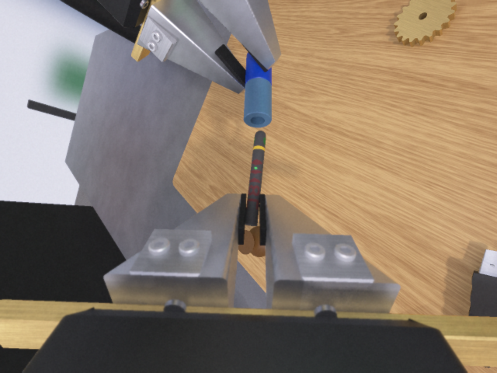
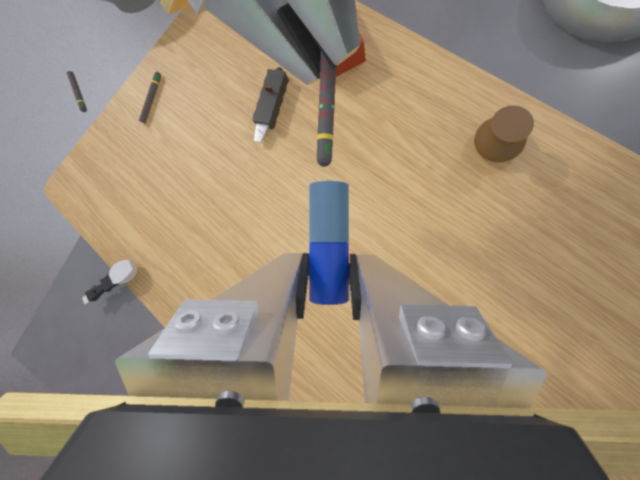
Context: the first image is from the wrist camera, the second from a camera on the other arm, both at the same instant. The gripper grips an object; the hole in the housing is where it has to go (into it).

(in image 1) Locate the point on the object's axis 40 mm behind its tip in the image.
(253, 204)
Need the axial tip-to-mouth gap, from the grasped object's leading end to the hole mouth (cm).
0.71 cm
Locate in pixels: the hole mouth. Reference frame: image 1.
(257, 120)
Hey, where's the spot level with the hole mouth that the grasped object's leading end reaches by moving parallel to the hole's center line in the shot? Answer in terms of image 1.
(261, 119)
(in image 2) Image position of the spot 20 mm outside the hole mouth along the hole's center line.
(328, 132)
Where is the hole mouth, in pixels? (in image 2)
(328, 184)
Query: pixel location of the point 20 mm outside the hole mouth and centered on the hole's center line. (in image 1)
(256, 154)
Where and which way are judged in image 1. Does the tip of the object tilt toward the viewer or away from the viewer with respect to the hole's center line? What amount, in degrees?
0 degrees
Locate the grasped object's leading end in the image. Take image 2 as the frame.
(323, 166)
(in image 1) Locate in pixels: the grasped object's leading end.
(260, 131)
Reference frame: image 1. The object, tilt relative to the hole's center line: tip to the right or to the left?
right
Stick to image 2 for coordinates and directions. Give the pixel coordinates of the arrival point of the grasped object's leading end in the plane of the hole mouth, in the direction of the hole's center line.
(323, 185)
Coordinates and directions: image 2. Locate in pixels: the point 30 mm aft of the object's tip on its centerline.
(327, 87)
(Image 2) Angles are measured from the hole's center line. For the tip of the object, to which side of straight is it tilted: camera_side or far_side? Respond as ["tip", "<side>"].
["tip", "far_side"]
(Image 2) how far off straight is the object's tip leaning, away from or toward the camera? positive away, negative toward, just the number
+3°
